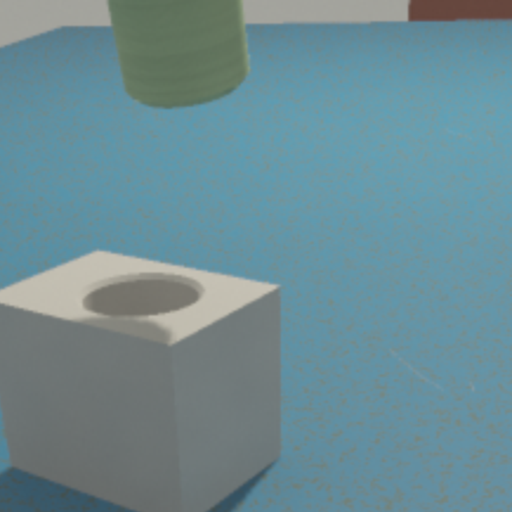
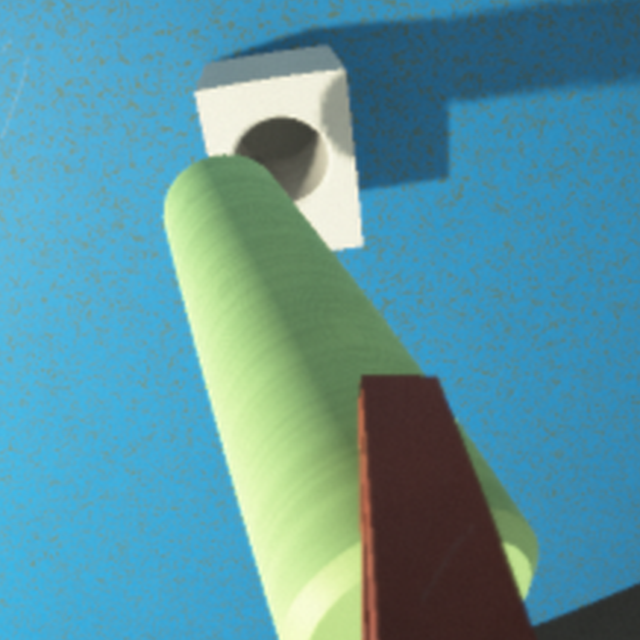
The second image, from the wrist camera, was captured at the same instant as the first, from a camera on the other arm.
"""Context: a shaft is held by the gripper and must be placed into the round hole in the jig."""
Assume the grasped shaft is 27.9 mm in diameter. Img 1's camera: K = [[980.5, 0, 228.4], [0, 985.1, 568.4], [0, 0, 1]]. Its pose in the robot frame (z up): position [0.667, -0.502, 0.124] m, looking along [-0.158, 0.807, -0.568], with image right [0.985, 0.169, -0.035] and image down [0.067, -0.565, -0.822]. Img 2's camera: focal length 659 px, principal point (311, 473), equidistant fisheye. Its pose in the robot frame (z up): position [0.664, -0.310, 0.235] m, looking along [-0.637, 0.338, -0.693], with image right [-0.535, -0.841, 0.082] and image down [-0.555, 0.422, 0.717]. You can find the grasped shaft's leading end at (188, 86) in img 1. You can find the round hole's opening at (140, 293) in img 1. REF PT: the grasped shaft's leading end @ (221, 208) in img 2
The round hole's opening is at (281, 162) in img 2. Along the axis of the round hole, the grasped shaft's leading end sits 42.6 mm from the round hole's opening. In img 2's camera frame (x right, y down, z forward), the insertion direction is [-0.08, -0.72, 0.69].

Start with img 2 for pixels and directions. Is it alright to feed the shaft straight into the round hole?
No. Tilt the shaft's rear end 11° left and 3° farther from the camera, pivoting on its leading end. Shift the shaft 16 mm right and 4 mm farther from the camera. Then guide it straight in.
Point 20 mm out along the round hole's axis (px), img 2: (284, 186)
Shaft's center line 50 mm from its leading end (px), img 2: (268, 302)
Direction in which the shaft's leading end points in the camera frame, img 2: [-0.27, -0.66, 0.70]
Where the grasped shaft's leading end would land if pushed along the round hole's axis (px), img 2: (226, 153)
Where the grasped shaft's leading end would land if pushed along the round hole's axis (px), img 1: (198, 279)
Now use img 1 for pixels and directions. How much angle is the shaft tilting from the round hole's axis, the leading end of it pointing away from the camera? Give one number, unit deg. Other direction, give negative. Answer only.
10
